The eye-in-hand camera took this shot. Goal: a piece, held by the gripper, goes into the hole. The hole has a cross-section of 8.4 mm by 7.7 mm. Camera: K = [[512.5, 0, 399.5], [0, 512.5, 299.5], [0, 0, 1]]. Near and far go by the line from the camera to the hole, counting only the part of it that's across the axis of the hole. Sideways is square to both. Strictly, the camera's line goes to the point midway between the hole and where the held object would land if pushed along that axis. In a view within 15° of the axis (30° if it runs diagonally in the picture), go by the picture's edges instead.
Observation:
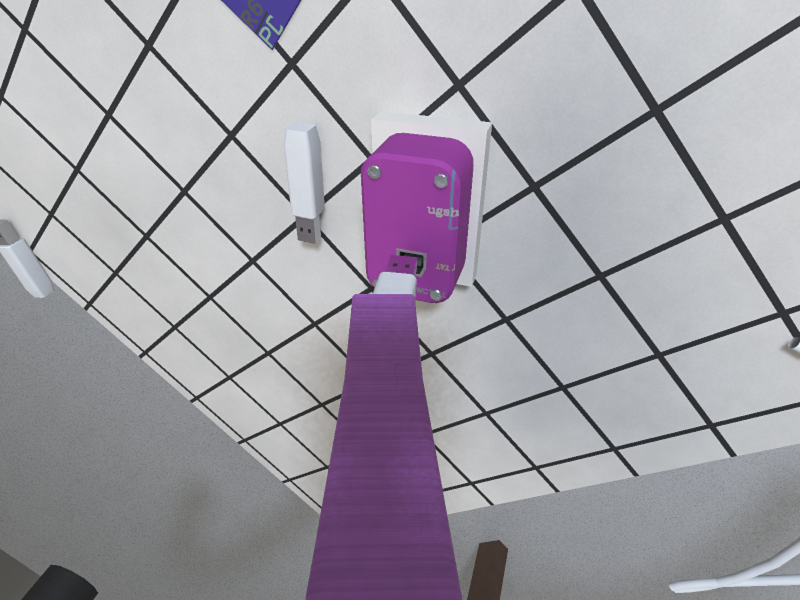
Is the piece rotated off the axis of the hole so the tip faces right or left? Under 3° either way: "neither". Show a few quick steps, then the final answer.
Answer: Tip at [403, 266]
10 mm back along its center line: [398, 284]
If it were straight, that would be at [392, 284]
The difference has a component of 4.9 px right
At about 3.48 px/mm, that's 4.9 / 3.48 = 1.4 mm
Its back end leans asin(1.4 / 10) = 8° that way, so its tip points left
So: left

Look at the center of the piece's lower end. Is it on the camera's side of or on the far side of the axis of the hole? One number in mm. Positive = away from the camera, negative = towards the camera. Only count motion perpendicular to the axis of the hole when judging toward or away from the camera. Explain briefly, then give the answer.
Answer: Tip at [403, 266], hole at [411, 263]
Gap along the axis ≈ 14.4 mm
Pushed straight in, it lands at [417, 242]
Its miss has a component of 20.7 px towards the camera
Scale that way ≈ 2.48 px/mm
Offset = 20.7 / 2.48 = 8.3 mm
So: -8.3

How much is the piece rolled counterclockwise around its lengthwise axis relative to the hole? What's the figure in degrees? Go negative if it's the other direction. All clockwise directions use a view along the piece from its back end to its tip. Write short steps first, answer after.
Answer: Across its tip, its midline runs from [390, 264] to [416, 267]
Matched to the hole, that would run from [390, 265] to [416, 267]
So it's rolled about 1° clockwise
So: -1
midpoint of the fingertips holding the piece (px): [383, 331]
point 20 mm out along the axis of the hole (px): [391, 297]
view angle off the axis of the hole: 37°
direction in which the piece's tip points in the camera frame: [0.15, -0.57, 0.81]
